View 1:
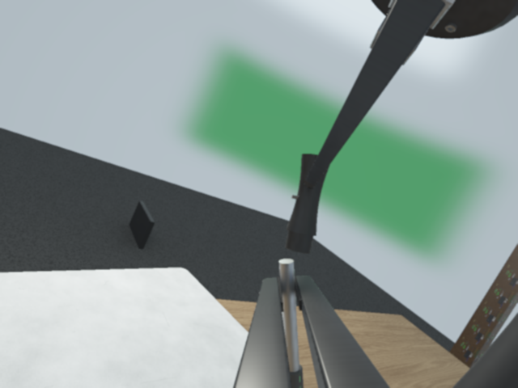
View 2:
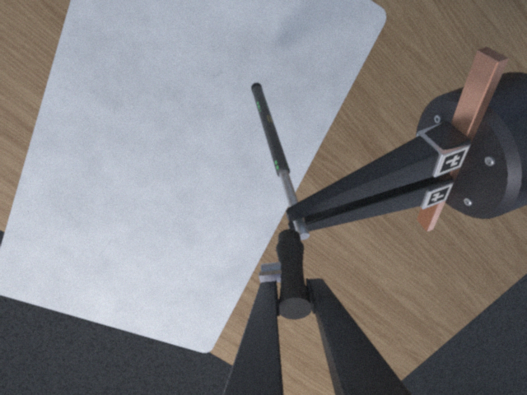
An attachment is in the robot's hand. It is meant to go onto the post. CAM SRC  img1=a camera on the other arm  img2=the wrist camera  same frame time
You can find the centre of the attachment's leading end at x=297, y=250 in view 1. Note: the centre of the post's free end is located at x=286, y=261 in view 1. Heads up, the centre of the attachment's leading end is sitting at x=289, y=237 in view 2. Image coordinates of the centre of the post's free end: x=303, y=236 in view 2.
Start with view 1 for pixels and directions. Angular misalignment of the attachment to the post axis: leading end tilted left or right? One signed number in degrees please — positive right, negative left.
-15
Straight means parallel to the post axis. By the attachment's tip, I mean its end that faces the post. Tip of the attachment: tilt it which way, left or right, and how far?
15° to the right
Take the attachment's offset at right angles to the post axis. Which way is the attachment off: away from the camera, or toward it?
away
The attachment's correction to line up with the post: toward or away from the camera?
Toward
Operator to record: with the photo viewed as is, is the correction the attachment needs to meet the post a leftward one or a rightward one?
Leftward
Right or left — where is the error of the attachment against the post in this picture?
Right
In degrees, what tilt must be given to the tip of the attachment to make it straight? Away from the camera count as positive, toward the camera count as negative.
+10°
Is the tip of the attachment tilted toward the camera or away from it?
toward
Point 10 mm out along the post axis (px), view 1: x=284, y=238
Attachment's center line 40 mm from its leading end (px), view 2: x=294, y=300
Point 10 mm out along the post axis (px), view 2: x=308, y=252
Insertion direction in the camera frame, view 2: [-0.18, -0.74, 0.65]
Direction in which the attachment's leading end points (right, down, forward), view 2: [0.01, -0.57, 0.82]
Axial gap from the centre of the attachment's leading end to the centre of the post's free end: 1.9 mm
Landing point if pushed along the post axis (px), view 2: x=288, y=234
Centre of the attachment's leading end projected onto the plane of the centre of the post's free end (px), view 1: x=297, y=254
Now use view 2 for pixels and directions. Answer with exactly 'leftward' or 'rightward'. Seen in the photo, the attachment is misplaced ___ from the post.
leftward
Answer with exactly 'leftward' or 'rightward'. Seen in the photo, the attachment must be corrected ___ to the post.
rightward
